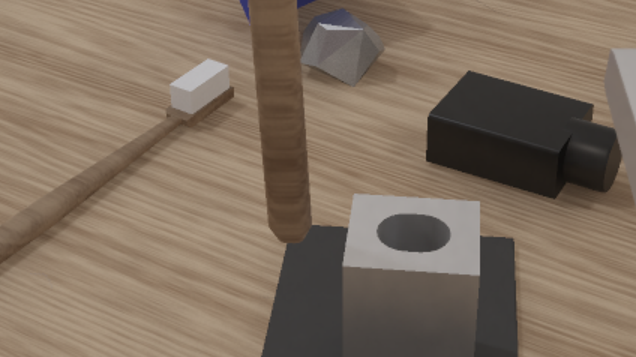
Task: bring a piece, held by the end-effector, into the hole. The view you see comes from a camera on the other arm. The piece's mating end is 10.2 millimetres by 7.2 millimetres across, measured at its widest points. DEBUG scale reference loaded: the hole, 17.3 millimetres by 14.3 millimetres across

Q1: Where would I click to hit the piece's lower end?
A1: (291, 237)

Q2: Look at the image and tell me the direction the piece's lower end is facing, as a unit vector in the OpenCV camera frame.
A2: [0.05, 0.88, 0.47]

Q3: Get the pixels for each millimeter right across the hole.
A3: 4.3

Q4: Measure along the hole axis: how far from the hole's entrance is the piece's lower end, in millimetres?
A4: 1 mm

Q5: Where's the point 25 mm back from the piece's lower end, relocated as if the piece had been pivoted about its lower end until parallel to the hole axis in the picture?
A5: (288, 147)

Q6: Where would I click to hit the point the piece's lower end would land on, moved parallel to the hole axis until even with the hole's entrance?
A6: (291, 240)

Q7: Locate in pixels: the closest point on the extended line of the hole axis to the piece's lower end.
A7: (413, 229)

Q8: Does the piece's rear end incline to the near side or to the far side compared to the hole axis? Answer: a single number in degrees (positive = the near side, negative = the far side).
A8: -1

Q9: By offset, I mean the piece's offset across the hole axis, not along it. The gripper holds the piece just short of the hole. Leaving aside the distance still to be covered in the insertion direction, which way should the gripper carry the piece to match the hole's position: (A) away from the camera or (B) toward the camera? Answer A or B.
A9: A

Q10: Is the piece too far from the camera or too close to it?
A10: Too close to the camera, by 3 mm.

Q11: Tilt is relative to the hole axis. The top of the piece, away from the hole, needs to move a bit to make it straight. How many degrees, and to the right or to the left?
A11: 2° to the right

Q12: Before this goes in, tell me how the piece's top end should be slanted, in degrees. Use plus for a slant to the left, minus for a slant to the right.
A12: -2°
